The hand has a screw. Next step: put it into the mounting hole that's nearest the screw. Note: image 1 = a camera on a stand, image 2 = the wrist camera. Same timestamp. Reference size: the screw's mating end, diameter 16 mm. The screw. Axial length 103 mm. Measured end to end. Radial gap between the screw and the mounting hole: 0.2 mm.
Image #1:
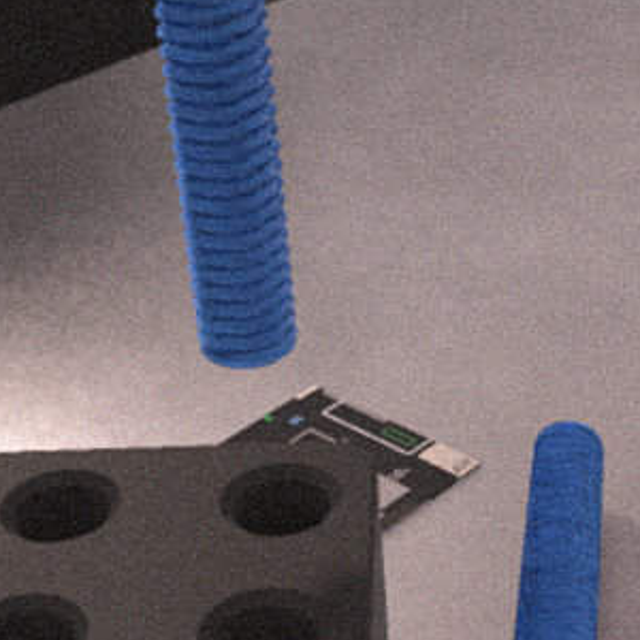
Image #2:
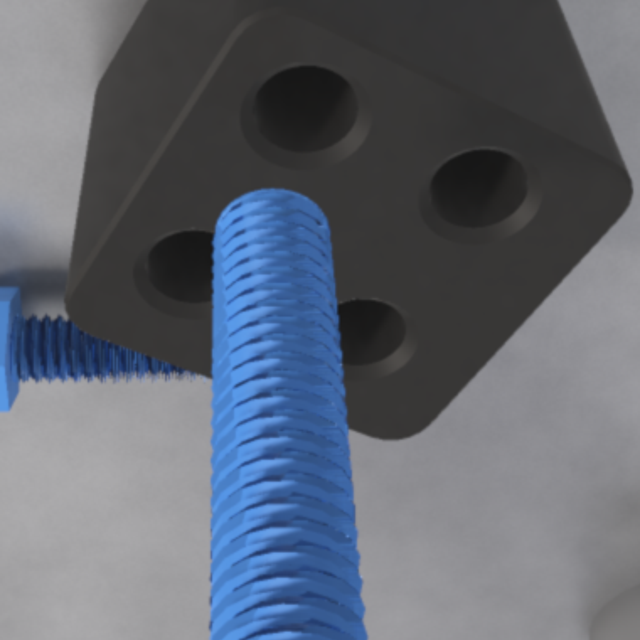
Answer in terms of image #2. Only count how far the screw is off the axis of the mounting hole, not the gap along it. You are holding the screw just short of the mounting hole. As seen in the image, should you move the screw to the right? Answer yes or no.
Yes
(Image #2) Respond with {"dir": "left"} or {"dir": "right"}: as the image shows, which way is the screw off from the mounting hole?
{"dir": "left"}
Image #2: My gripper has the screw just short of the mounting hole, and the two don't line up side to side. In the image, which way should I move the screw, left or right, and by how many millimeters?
Right, 6.0 mm
